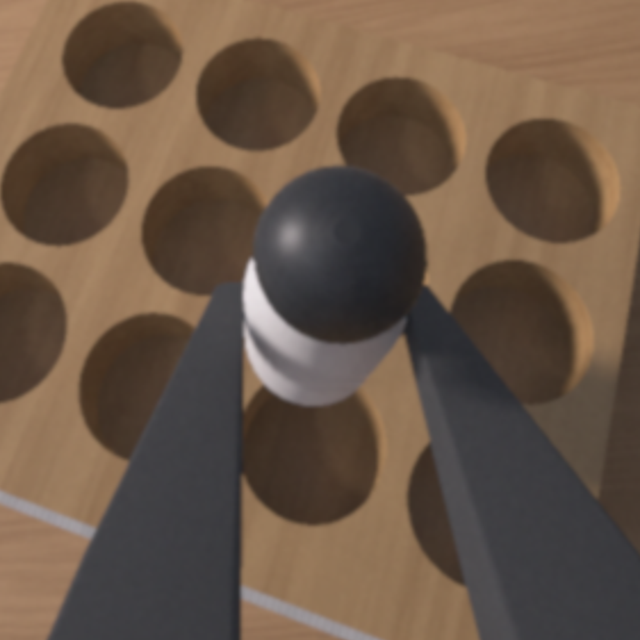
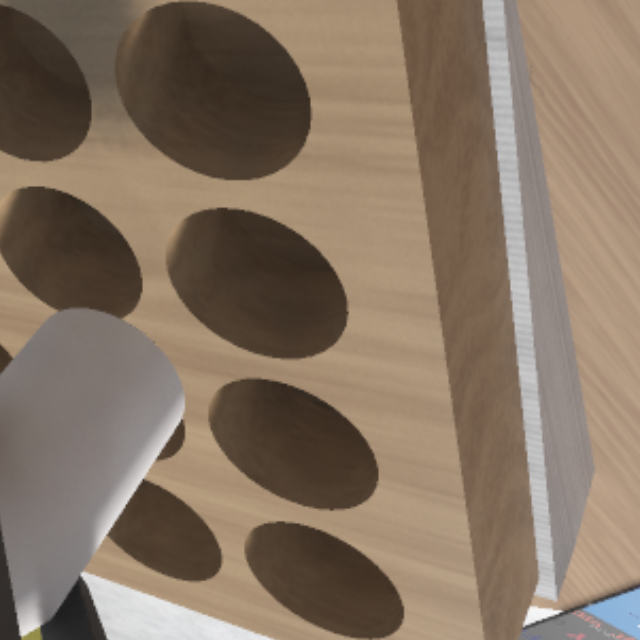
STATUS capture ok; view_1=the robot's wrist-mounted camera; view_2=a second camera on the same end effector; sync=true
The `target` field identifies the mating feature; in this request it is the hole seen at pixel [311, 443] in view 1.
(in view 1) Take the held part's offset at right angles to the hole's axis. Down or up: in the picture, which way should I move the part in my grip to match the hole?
down
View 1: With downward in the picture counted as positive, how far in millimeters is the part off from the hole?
-17.3 mm
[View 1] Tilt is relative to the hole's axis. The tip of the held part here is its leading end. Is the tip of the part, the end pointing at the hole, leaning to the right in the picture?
No
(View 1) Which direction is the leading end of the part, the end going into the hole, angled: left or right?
left
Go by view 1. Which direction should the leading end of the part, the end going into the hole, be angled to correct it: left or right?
right
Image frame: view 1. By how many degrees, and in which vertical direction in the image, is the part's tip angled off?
3.1° up
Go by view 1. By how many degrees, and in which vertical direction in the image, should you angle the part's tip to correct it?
3.1° down
